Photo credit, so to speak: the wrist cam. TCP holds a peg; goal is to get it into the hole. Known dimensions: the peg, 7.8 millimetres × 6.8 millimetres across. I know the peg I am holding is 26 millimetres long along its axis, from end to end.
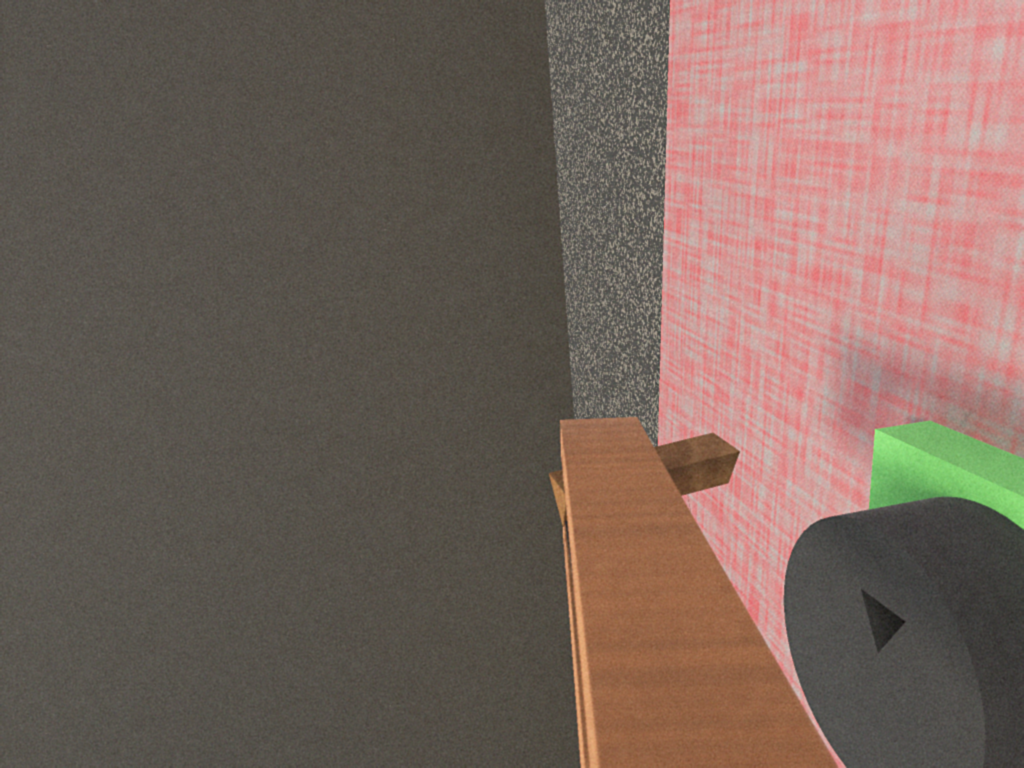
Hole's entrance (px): (880, 620)
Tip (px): (727, 455)
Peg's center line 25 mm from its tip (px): (565, 496)
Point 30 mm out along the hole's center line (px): (697, 662)
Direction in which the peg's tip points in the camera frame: [0.96, -0.21, 0.20]
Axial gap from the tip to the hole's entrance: 20.0 mm
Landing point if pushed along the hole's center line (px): (845, 436)
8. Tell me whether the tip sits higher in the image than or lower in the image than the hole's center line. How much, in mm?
Higher, 27.3 mm
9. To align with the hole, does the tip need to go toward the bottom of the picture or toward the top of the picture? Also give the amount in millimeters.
Down, 27.3 mm
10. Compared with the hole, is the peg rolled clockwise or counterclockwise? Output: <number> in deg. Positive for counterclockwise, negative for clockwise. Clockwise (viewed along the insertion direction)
-1
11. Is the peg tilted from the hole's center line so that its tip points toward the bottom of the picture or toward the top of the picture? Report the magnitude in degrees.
Up, 5 degrees
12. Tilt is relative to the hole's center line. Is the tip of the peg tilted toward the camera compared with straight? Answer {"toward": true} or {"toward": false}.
{"toward": true}
